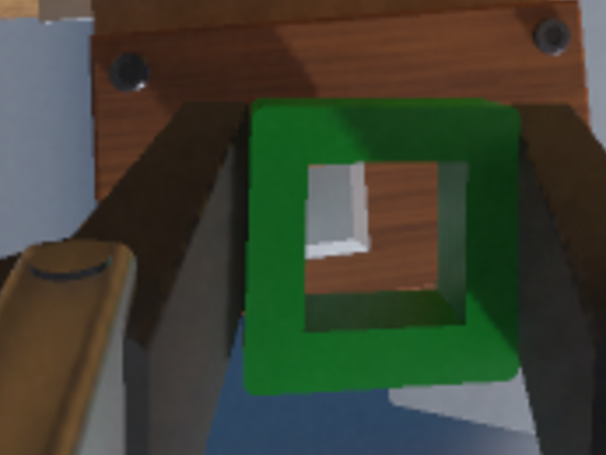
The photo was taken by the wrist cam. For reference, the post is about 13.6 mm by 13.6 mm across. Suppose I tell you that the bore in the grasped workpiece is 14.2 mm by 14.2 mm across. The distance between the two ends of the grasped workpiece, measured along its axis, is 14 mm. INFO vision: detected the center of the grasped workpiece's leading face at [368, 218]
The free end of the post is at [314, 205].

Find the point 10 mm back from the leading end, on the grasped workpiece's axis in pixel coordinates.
[381, 236]

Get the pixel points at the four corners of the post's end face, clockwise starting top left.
[273, 170], [349, 162], [354, 239], [278, 249]

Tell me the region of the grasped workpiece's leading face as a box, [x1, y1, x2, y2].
[241, 97, 486, 349]

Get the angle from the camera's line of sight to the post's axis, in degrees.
9.5

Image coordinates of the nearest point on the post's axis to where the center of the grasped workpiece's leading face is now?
[334, 251]

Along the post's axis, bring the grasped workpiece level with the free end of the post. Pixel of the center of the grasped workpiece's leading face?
[340, 180]

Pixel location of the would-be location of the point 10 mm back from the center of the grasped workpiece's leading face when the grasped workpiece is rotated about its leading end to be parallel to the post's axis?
[381, 236]

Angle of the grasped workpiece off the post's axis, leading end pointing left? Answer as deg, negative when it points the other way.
0.0

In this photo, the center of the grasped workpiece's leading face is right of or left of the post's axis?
Right

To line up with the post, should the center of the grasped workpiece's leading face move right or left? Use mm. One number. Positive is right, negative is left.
-3.3

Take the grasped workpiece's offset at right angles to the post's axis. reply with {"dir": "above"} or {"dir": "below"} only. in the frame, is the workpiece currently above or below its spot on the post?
{"dir": "above"}

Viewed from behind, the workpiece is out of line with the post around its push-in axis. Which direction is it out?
Clockwise

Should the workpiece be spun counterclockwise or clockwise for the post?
Counterclockwise
